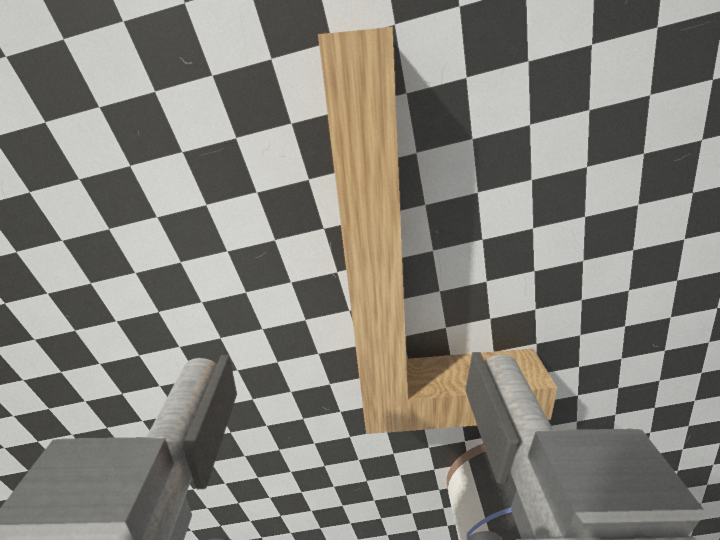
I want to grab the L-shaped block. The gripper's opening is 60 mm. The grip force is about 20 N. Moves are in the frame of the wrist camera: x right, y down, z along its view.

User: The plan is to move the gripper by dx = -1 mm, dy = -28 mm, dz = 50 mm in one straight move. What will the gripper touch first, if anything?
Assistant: Nothing
